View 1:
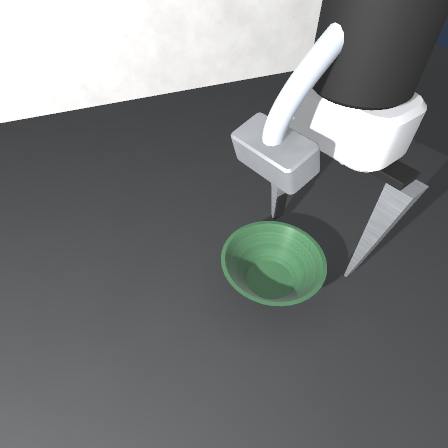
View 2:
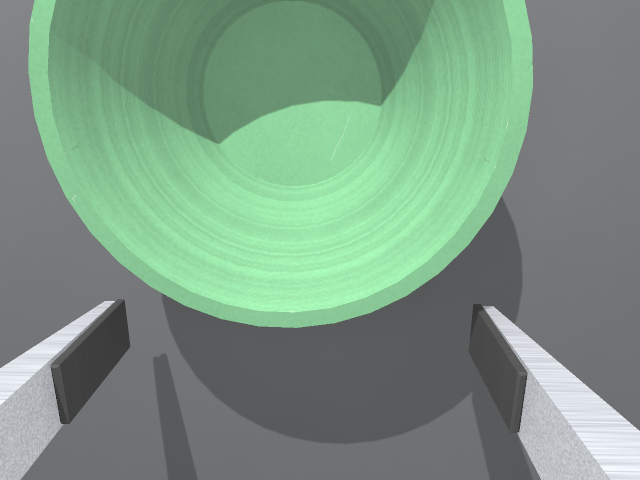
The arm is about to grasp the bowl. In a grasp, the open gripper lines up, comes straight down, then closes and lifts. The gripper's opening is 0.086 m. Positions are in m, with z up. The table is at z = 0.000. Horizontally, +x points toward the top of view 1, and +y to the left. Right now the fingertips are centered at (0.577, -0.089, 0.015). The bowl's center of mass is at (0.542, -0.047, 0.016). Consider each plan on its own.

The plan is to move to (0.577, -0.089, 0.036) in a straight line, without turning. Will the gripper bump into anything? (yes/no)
no

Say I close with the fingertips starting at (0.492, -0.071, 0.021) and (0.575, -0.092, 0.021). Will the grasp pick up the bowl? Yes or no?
No

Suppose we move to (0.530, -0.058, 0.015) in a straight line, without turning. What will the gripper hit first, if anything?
The bowl

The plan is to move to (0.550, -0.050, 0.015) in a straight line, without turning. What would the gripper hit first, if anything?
The bowl

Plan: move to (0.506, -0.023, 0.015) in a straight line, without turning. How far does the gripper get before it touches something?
About 0.030 m
